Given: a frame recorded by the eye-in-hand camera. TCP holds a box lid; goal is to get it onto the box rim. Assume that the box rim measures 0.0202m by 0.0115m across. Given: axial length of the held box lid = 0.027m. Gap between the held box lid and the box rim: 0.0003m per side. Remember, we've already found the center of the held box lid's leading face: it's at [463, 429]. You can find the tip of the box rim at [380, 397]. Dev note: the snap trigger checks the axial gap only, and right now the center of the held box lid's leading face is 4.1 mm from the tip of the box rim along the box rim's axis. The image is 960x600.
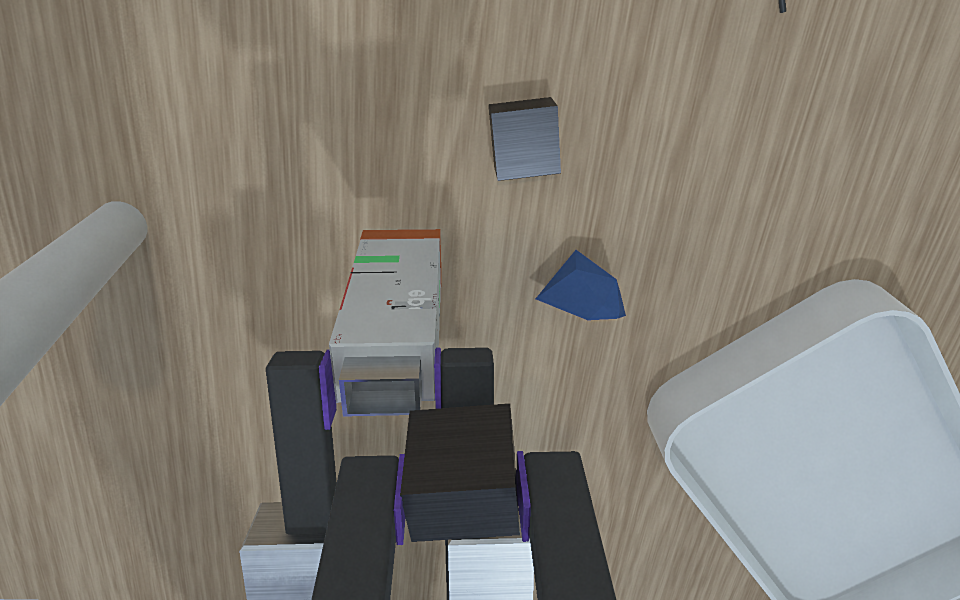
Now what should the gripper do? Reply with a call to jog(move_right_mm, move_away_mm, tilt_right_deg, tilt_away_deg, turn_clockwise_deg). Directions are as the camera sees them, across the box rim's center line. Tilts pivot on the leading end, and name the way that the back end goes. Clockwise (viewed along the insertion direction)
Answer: jog(-21.8, -5.7, 1, -7, 5)

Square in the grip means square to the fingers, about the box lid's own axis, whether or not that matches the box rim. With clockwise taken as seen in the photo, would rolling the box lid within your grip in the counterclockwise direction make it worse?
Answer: Yes

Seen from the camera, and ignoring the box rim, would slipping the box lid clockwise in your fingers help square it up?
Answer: Yes

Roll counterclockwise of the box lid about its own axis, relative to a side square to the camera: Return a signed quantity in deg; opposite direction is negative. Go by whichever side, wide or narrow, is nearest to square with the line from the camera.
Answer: 7

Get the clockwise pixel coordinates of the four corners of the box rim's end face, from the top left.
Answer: [338, 380], [418, 378], [420, 414], [342, 416]

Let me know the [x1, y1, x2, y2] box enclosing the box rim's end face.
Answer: [338, 378, 420, 416]

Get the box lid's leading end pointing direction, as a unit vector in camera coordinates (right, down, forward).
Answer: [-0.01, -0.57, 0.82]

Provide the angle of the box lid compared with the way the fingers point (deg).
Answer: 7°

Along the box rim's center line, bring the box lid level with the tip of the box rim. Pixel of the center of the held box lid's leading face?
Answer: [463, 419]

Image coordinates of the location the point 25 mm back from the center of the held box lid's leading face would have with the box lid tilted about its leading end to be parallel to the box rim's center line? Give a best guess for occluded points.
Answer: [464, 500]
